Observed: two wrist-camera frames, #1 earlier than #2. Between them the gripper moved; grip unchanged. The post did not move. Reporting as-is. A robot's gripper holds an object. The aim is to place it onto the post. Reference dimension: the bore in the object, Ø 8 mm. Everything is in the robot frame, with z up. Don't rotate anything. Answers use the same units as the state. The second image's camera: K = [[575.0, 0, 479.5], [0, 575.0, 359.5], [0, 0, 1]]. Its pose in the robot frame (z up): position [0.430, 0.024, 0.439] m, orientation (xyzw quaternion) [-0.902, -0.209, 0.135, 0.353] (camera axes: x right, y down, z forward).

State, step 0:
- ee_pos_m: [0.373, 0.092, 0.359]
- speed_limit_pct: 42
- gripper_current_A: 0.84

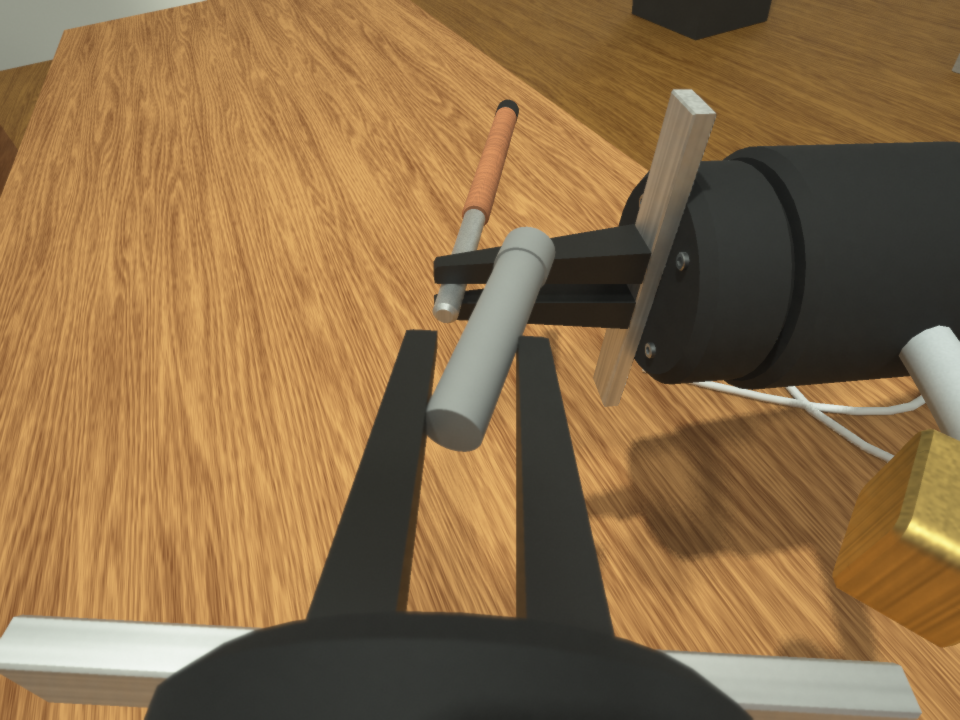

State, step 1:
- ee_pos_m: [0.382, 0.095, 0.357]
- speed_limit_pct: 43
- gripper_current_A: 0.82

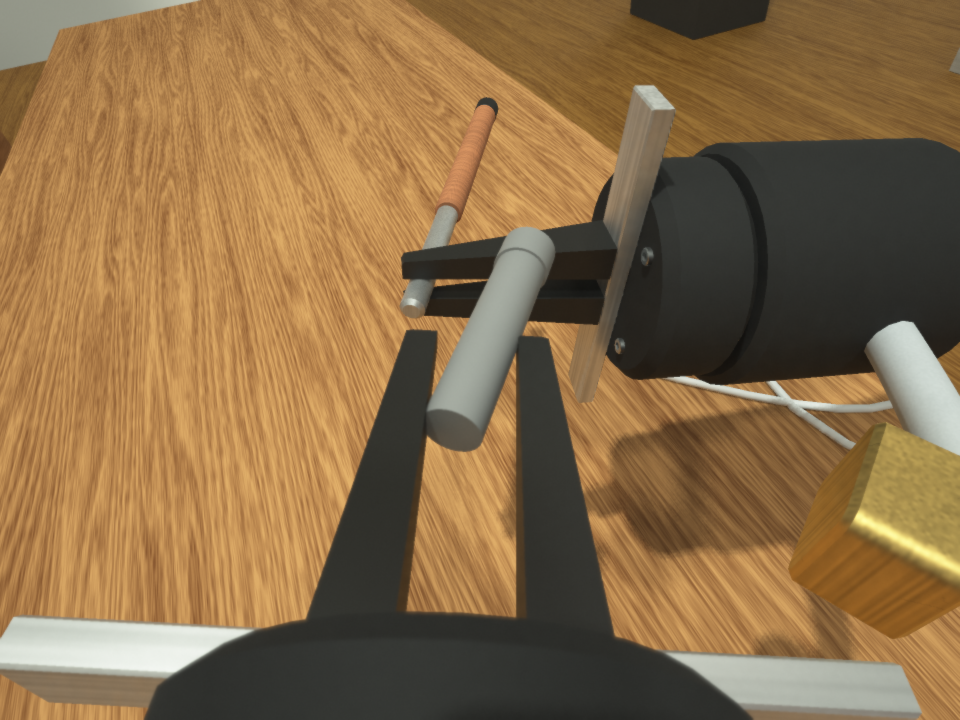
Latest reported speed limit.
43%

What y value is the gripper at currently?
0.095
